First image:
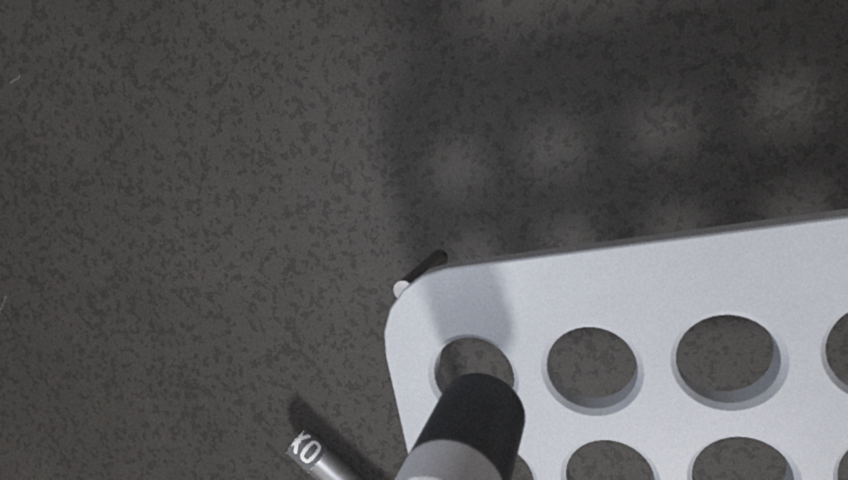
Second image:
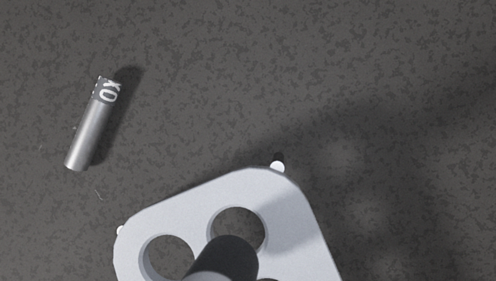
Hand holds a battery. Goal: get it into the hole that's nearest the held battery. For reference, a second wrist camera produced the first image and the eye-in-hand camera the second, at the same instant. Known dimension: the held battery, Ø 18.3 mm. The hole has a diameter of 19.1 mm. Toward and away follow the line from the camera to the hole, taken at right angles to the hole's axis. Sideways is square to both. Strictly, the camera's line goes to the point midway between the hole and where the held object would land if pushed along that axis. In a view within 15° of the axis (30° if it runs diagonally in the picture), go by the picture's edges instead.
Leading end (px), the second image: (229, 263)
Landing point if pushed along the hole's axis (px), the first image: (491, 387)
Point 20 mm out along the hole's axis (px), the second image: (226, 260)
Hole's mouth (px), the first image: (472, 378)
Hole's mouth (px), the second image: (236, 235)
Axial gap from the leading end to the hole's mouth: 11.3 mm
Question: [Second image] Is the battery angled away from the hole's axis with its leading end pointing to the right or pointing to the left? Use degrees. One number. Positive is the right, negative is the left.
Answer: 2
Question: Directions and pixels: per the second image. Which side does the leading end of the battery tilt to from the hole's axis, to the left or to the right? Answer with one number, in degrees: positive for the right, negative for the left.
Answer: 2
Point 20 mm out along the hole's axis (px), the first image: (450, 422)
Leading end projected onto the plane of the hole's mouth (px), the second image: (234, 249)
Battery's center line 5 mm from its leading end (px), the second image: (226, 270)
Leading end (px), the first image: (482, 411)
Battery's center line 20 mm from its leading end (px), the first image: (459, 470)
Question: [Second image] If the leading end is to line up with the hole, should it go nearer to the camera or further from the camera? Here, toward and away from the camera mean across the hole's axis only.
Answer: Nearer
